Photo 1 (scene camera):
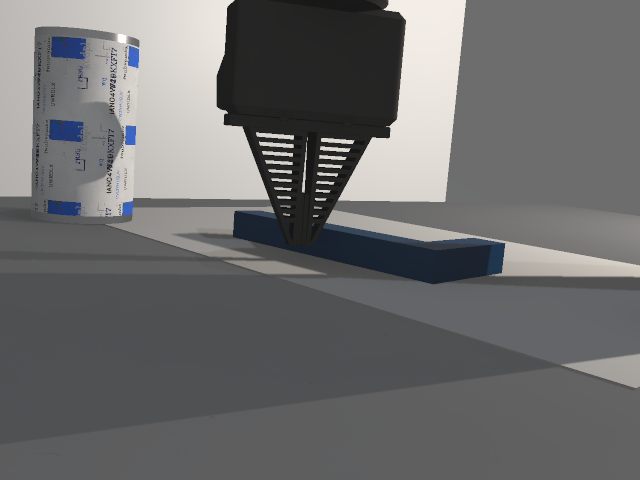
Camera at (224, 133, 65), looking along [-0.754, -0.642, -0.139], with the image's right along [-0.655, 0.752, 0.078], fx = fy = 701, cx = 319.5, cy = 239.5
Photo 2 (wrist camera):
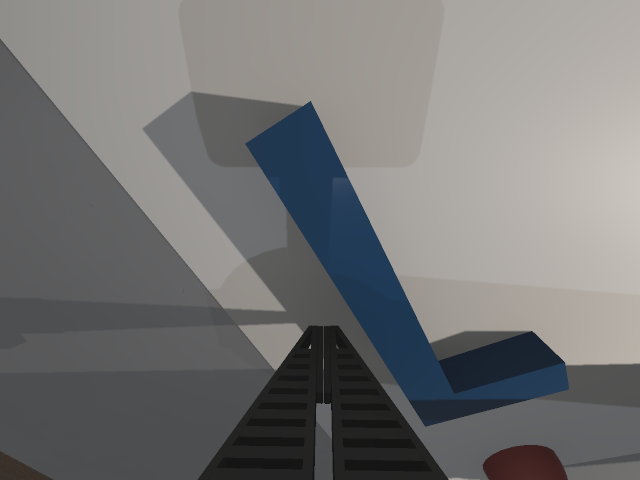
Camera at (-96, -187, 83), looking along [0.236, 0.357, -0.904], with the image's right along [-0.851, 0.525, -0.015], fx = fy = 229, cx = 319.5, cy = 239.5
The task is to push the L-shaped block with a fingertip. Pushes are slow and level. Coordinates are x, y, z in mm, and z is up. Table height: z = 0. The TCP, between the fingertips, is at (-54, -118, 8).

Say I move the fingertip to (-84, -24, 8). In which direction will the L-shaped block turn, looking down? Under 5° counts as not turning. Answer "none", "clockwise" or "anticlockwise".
anticlockwise
